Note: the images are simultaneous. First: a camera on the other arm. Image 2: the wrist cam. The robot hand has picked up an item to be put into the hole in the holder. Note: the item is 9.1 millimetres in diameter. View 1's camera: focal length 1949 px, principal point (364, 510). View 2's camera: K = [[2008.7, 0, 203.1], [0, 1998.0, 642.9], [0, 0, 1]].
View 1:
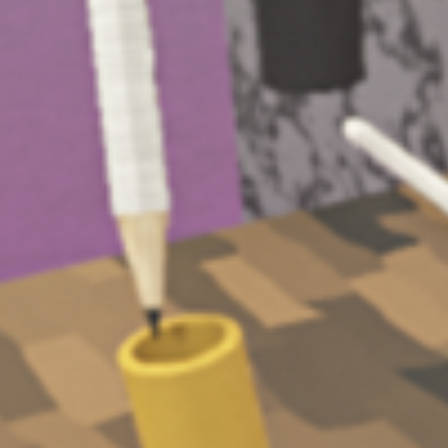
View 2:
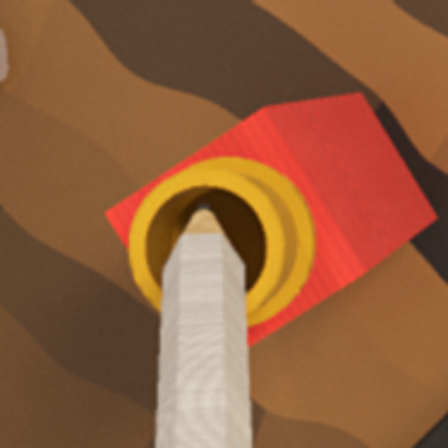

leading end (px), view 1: (156, 337)
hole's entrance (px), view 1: (178, 342)
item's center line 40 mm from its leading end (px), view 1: (125, 69)
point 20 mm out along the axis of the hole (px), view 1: (147, 223)
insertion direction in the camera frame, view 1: [0.18, 0.84, 0.50]
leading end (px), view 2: (203, 206)
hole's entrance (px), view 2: (205, 248)
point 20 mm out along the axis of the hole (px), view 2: (188, 251)
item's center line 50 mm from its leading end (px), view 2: (203, 385)
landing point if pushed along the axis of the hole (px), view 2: (206, 206)
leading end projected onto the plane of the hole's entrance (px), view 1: (161, 357)

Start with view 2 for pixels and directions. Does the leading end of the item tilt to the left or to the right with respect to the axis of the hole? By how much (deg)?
left, 5.5 degrees

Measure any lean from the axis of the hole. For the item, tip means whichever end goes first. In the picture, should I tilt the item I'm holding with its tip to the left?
No

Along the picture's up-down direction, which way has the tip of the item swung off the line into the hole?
Upward

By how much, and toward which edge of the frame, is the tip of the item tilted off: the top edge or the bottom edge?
20.7° toward the top edge

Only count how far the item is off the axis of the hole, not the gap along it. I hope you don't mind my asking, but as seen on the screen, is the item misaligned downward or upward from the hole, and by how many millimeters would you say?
Upward, 5.0 mm

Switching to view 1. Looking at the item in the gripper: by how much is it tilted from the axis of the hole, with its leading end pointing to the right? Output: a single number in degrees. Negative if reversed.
-8.4

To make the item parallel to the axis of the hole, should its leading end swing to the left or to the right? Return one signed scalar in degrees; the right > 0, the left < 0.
8.4
